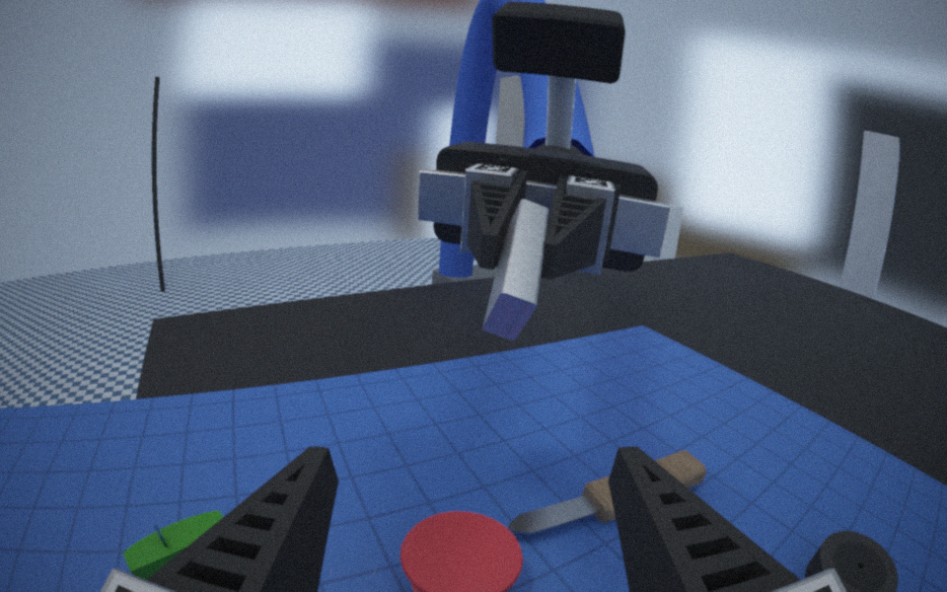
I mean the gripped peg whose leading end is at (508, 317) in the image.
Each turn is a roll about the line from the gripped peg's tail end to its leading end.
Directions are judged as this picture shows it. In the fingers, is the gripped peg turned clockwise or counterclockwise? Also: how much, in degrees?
Clockwise, 18°
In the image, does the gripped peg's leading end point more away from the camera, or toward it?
Toward
